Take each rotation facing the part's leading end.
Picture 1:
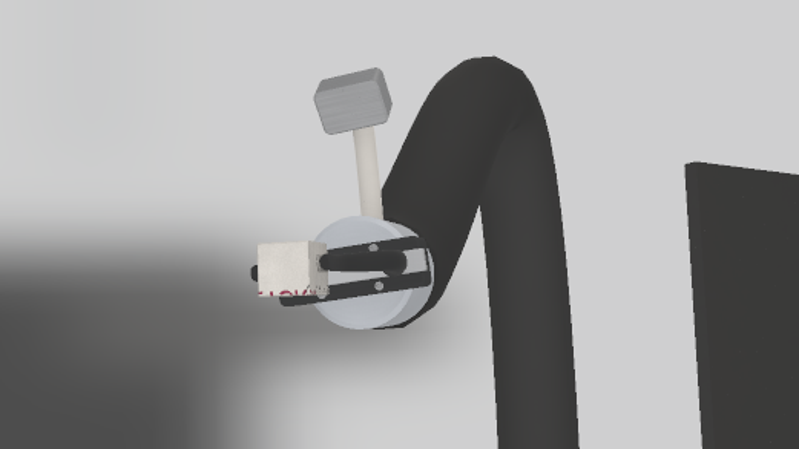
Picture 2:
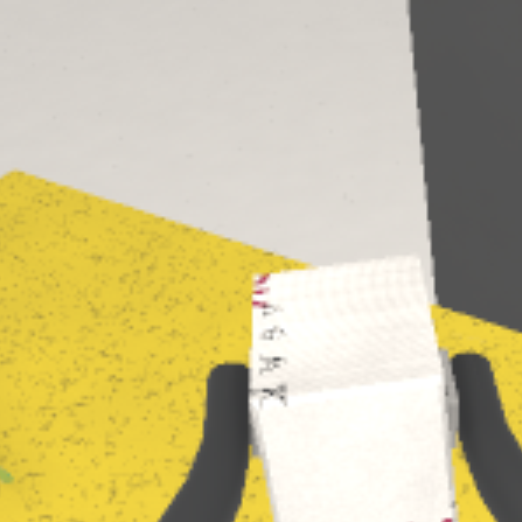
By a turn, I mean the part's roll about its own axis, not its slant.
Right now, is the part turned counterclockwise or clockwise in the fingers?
clockwise
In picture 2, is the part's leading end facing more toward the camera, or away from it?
away
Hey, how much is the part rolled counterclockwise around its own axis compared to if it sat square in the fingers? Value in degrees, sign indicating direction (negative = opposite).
-6
